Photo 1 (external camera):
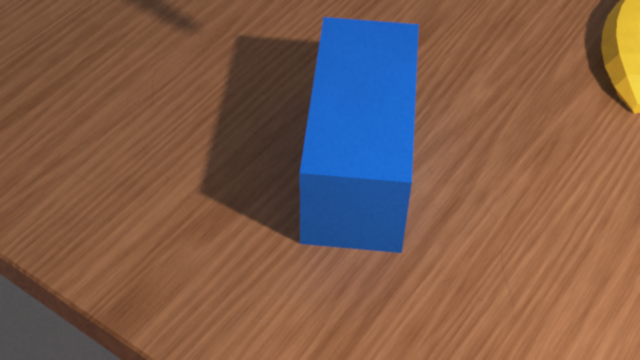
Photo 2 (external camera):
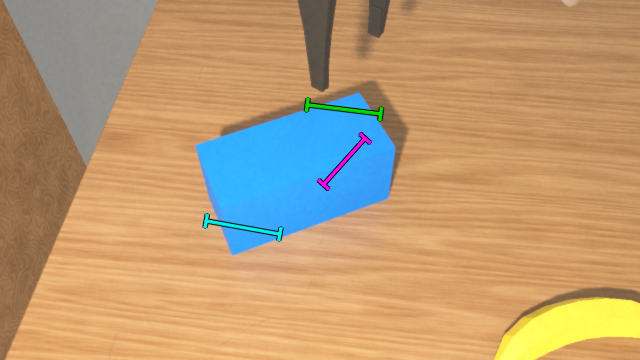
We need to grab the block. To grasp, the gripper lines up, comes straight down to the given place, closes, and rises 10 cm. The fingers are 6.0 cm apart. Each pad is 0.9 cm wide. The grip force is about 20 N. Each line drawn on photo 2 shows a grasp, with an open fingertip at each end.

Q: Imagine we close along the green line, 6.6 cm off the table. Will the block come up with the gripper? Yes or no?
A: No
